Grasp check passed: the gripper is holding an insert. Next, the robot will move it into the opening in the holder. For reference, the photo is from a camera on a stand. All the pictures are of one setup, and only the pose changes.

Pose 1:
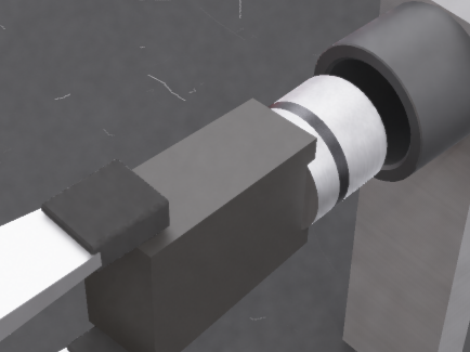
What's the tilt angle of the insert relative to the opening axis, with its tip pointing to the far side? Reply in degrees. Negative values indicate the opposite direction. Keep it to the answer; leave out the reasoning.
+4
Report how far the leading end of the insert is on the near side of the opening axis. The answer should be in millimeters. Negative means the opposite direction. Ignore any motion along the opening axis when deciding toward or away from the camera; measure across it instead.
+7.7
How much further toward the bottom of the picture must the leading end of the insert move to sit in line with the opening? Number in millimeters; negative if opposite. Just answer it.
+0.5
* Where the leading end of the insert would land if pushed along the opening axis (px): [378, 103]

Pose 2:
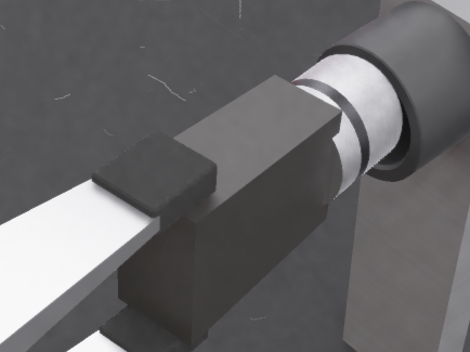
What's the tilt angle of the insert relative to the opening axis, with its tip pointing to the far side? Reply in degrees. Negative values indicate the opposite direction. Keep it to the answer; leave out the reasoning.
+9
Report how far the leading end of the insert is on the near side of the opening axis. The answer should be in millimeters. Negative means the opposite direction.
+4.5
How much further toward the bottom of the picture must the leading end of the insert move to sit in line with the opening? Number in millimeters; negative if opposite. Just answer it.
+3.2
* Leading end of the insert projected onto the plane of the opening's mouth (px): [367, 98]

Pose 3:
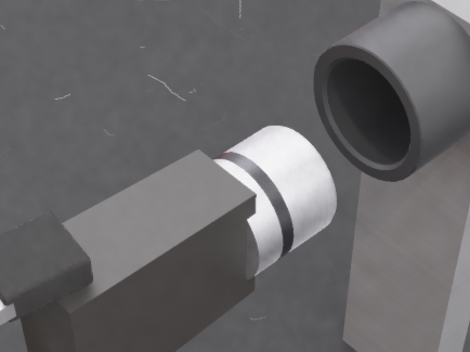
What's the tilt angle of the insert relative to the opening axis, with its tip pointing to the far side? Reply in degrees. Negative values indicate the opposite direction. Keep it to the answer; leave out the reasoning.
0
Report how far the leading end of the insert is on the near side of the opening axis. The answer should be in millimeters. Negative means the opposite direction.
+1.5
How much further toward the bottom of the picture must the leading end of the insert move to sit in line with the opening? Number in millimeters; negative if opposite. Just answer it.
-3.7
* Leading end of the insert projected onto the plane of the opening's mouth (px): [375, 125]

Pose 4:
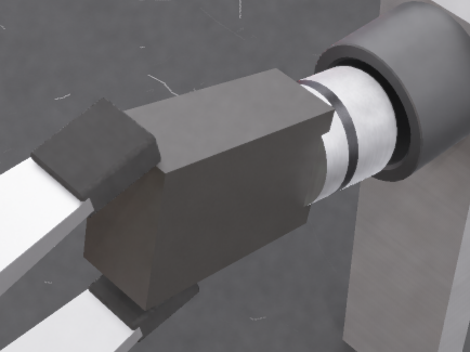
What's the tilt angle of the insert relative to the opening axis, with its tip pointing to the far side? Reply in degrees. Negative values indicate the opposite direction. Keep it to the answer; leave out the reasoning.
+10
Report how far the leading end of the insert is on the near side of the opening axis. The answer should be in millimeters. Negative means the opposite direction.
+2.1
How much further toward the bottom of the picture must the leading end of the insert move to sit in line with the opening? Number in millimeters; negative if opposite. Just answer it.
+0.1
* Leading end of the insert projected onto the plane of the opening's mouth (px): [368, 112]

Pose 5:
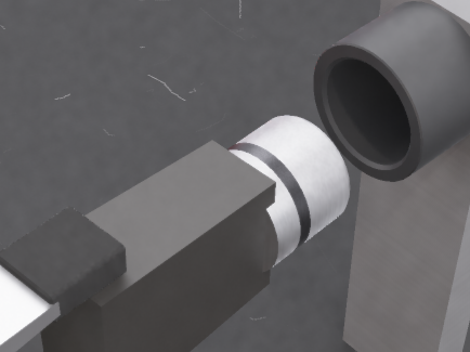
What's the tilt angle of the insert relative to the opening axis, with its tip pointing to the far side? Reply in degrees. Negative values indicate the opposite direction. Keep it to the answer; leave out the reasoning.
+4
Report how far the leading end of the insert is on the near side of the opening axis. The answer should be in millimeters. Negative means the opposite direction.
+5.9
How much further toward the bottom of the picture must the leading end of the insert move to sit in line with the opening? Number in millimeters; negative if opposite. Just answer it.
-3.0
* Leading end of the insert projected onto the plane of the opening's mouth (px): [382, 117]

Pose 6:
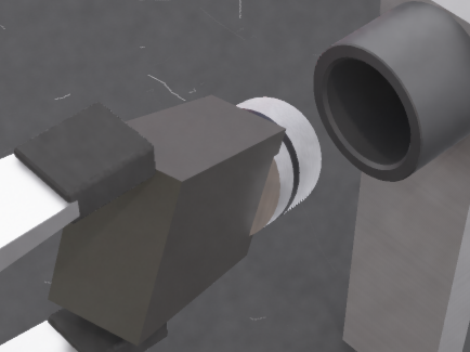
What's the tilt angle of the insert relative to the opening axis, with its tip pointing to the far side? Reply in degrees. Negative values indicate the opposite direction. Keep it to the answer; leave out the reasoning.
+31
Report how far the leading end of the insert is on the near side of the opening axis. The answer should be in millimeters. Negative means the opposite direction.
-4.1
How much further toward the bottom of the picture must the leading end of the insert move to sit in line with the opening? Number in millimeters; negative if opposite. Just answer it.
+4.8
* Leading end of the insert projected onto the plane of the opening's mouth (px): [348, 104]

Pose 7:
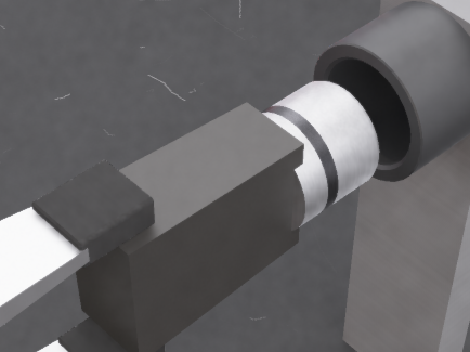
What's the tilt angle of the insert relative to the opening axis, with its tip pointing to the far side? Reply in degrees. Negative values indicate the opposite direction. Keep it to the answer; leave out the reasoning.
0
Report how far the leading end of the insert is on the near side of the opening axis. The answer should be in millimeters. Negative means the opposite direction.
0.0
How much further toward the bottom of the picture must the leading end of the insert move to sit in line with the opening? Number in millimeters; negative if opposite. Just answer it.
0.0
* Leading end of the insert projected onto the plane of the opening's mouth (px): [365, 114]
